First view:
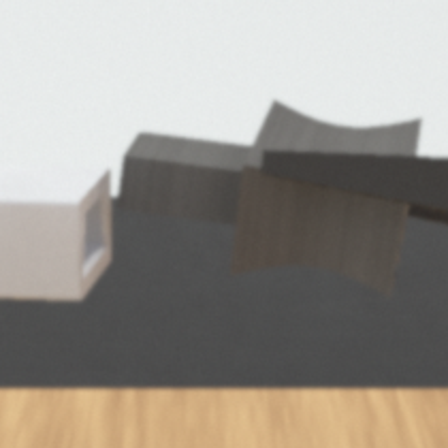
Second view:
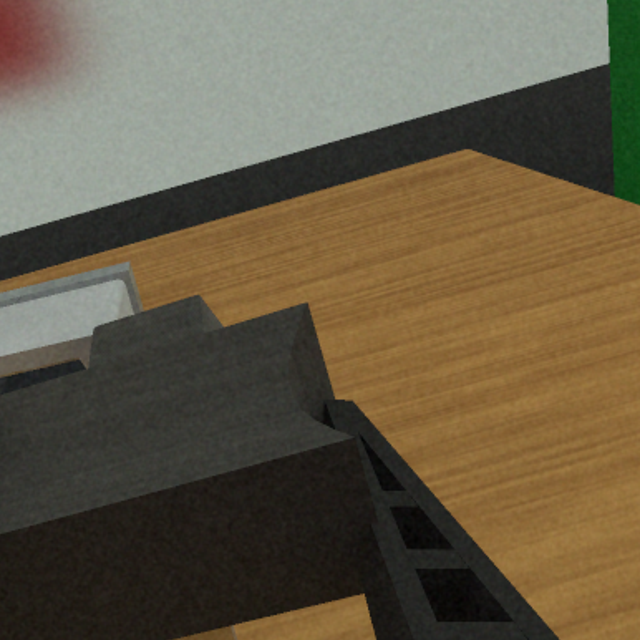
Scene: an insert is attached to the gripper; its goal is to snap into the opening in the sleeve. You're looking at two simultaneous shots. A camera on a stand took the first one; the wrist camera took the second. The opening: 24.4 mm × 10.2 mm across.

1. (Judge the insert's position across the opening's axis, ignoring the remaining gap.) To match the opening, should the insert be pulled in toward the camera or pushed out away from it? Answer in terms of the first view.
Pulled in
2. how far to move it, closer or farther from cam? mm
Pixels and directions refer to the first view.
closer, 21.6 mm
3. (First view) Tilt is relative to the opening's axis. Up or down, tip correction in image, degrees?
Down 6°
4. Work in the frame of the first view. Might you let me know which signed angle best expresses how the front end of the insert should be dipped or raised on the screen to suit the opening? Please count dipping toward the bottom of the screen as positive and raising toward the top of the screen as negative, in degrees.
+6°
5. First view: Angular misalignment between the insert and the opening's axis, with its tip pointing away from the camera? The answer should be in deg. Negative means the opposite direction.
-1
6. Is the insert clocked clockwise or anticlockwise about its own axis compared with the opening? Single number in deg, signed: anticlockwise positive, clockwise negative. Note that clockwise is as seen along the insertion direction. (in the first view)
5
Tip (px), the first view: [128, 167]
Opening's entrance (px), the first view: [95, 232]
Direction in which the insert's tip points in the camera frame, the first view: [-0.97, -0.16, 0.17]
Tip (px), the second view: [156, 334]
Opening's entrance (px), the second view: [37, 398]
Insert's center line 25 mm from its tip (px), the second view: [156, 419]
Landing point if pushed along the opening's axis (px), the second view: [156, 328]
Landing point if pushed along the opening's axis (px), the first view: [116, 167]
